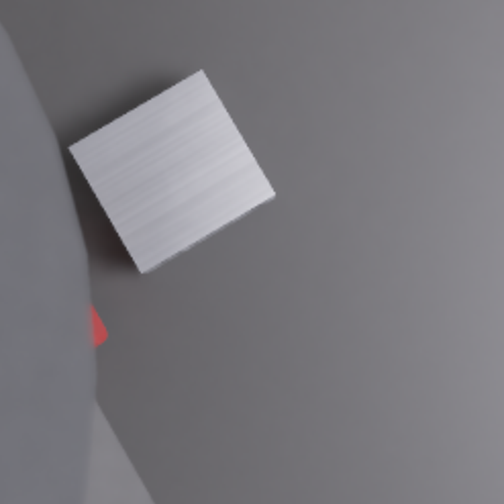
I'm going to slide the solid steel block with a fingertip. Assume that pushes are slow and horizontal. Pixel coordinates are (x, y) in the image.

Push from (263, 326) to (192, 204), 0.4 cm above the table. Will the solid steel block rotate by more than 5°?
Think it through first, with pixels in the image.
In the image, it goes mostly up.
The center of mass is at (174, 173).
The push's line passes through the center of mass.
Pushing up, through the center of mass, slides it with almost no turn.
Answer: No
